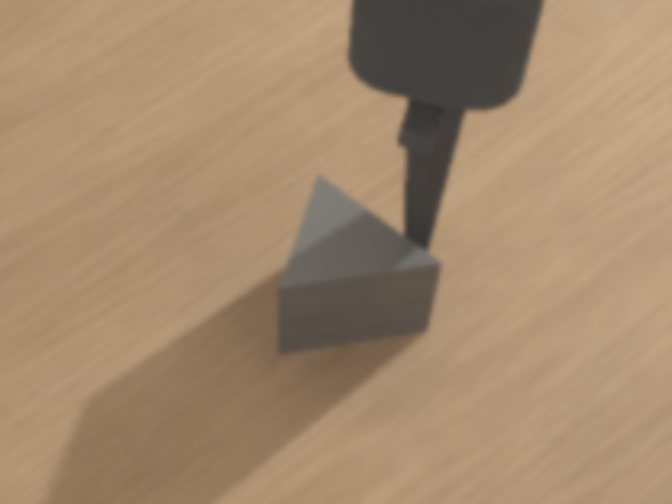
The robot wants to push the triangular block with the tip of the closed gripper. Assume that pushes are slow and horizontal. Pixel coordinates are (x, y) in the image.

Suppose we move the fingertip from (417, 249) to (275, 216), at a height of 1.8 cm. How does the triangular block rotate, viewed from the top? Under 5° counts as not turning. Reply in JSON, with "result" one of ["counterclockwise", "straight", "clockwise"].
{"result": "counterclockwise"}
